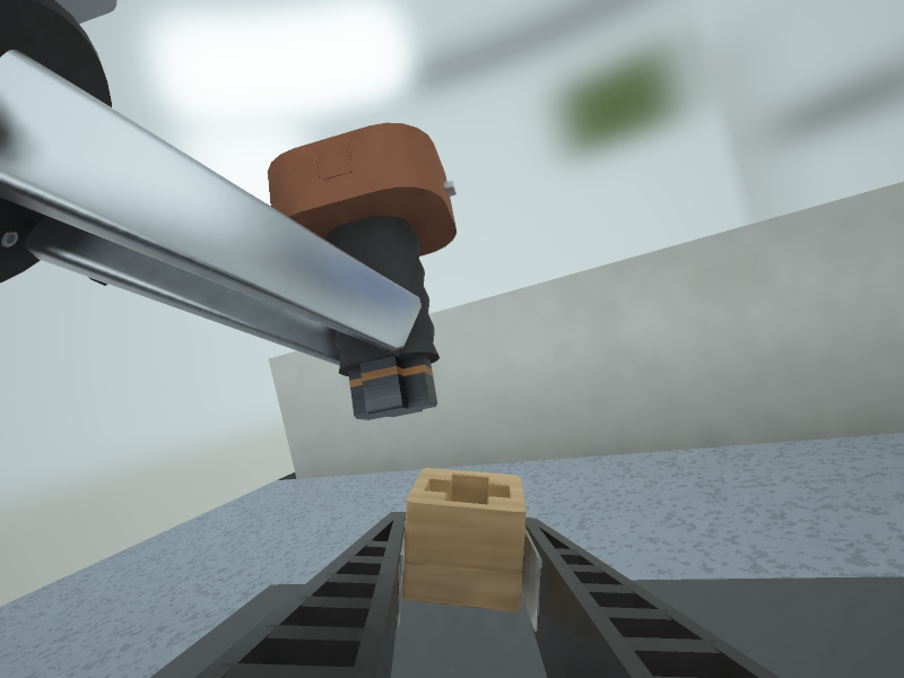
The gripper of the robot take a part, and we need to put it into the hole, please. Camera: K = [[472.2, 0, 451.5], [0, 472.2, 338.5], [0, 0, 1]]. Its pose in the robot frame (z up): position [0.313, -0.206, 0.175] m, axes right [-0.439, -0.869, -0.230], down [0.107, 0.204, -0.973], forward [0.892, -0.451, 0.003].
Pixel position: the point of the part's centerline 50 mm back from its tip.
(372, 245)
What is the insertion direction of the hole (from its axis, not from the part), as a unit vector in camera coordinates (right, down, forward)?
[-0.06, 1.00, 0.02]
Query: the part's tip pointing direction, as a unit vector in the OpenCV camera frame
[0.18, 0.96, -0.23]
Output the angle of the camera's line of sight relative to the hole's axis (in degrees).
72°
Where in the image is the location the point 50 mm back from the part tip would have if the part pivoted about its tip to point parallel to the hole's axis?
(407, 228)
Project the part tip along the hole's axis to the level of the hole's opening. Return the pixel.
(393, 478)
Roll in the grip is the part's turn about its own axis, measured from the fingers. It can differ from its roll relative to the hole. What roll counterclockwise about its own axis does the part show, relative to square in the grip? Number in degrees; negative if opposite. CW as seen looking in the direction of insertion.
-30
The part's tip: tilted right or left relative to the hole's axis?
right
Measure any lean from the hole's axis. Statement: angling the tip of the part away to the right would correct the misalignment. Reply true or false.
false
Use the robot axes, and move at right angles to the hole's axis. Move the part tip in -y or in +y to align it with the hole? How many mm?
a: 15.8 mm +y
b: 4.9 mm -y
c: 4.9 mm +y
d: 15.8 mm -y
d
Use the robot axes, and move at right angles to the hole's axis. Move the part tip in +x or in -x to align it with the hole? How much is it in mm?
-x, 11.9 mm
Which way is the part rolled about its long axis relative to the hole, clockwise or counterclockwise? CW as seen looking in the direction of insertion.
clockwise
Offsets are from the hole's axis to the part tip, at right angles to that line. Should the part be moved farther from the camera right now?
No
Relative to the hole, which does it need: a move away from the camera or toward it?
toward
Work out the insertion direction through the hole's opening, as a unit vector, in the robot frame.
[0.15, 0.24, -0.96]
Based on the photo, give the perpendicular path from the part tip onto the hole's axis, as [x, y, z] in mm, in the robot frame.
[-11.9, -15.8, -5.9]
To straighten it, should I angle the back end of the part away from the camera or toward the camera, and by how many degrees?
Toward the camera, 15 degrees
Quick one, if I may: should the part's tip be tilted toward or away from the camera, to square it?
Away
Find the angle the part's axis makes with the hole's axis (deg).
20°
